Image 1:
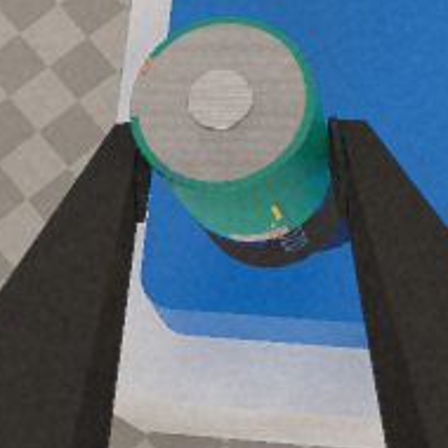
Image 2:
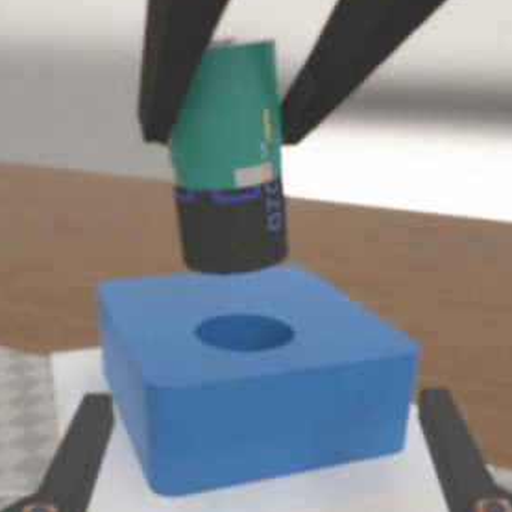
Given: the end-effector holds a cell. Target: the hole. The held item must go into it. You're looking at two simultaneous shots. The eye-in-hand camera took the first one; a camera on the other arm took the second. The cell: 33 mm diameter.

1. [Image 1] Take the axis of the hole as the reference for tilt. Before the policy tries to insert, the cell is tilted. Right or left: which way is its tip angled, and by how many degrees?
Right, 7 degrees
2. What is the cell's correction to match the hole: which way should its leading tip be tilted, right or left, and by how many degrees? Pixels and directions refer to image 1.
Left, 7 degrees
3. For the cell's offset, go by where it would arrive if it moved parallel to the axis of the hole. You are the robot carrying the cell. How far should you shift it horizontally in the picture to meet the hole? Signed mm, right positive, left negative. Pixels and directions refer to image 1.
+9.4 mm
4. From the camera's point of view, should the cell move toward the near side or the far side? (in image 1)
Toward the far side.
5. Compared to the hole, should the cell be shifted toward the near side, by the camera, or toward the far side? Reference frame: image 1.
Toward the far side, 13.0 mm.
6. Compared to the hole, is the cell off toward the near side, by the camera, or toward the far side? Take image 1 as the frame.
Toward the near side, 13.0 mm.
